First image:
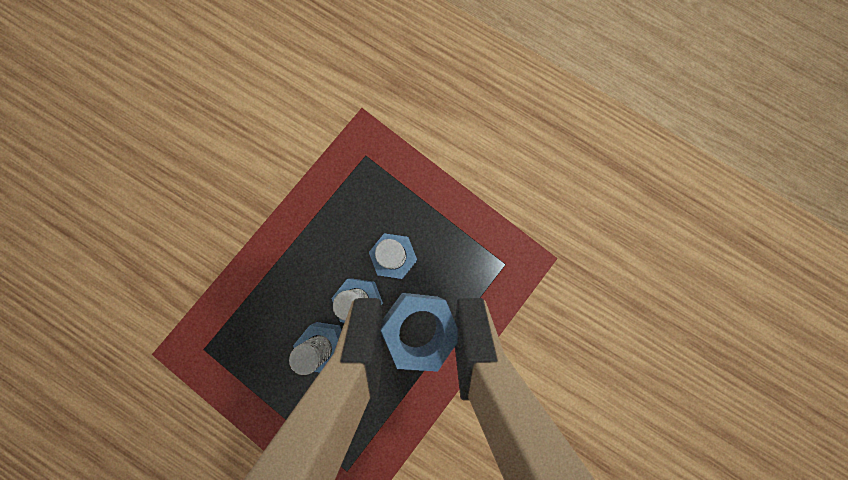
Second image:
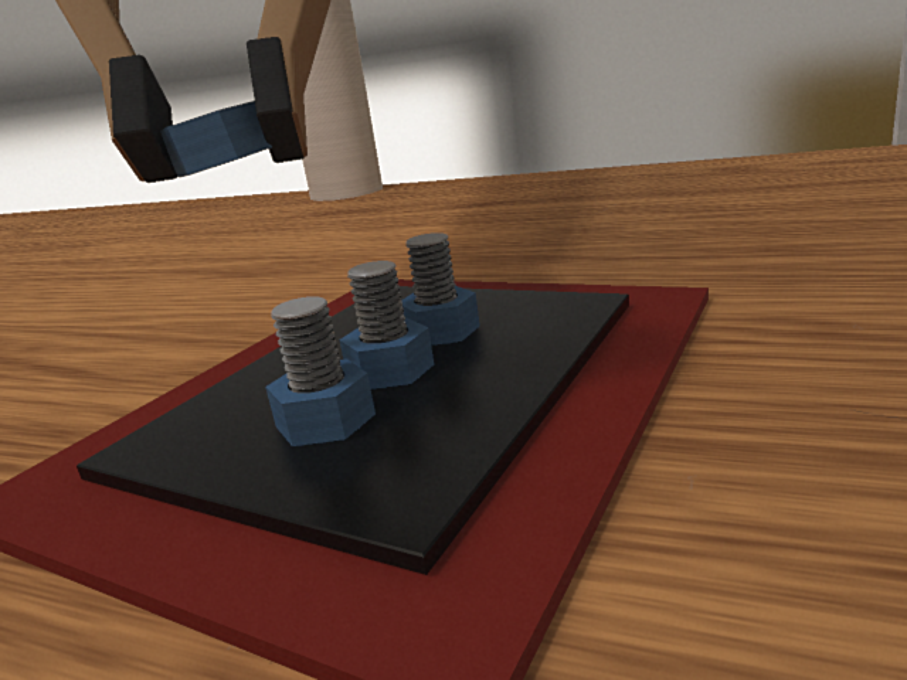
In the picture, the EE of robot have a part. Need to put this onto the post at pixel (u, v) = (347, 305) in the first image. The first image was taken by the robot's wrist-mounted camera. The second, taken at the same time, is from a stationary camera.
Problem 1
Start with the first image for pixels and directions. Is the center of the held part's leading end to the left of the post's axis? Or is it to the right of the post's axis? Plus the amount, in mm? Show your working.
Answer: Leading end at (416, 326), post at (347, 305)
Gap along the axis ≈ 37.6 mm
Pushed straight on, it lands at (416, 314)
Its miss has a component of 69.7 px to the right
Scale that way ≈ 1.91 px/mm
Offset = 69.7 / 1.91 = 36.5 mm
Final answer: right, 36.5 mm

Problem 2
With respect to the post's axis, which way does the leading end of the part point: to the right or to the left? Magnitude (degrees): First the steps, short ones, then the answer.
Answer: Leading end at (416, 326)
10 mm back along its center line: (420, 331)
If it were straight, that would be at (416, 331)
The difference has a component of 4.3 px to the right
At about 2.69 px/mm, that's 4.3 / 2.69 = 1.6 mm
Its back end leans asin(1.6 / 10) = 9° that way, so its leading end points to the left
Final answer: left, 9°

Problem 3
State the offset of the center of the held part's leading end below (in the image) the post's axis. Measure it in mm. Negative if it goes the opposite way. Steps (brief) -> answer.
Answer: Leading end at (416, 326), post at (347, 305)
Gap along the axis ≈ 37.6 mm
Pushed straight on, it lands at (416, 314)
Its miss has a component of 8.6 px toward the bottom of the picture
Scale that way ≈ 1.94 px/mm
Offset = 8.6 / 1.94 = 4.4 mm
Final answer: 4.4

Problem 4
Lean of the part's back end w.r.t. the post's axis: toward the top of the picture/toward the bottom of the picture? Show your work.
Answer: Leading end at (416, 326)
10 mm back along its center line: (420, 331)
If it were straight, that would be at (416, 331)
The difference has a component of 0.8 px toward the bottom of the picture
At about 2.74 px/mm, that's 0.8 / 2.74 = 0.3 mm
Its back end leans asin(0.3 / 10) = 2° that way, so its leading end points toward the top of the picture
Final answer: down
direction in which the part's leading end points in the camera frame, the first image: [-0.17, 0.06, 0.98]
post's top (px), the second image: (371, 267)
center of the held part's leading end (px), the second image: (225, 162)
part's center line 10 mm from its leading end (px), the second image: (211, 129)
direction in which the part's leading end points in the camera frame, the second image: [0.29, 0.89, 0.35]
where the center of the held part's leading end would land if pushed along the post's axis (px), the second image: (256, 284)
